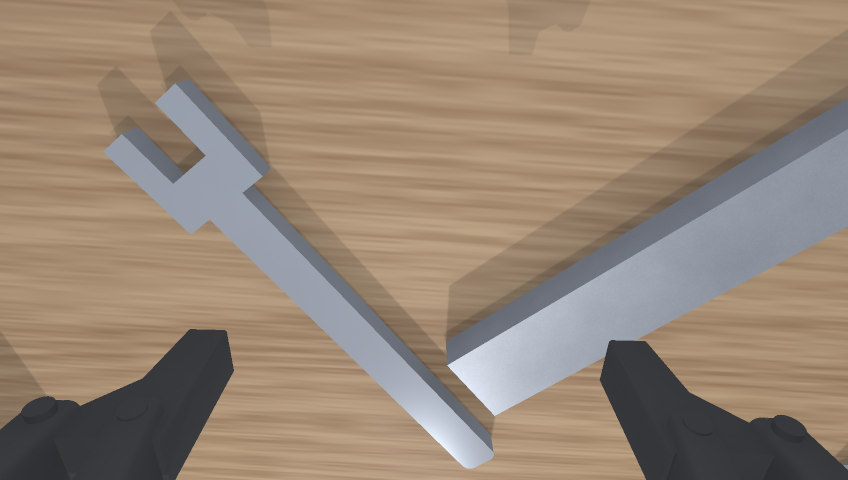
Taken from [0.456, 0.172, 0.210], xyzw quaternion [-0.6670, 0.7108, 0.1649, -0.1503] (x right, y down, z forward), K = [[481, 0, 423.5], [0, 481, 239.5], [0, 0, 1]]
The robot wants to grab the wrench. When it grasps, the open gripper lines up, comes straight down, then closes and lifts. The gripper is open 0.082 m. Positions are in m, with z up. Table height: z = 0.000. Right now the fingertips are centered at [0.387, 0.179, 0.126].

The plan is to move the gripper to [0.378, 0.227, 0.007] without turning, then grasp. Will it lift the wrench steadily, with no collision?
No.
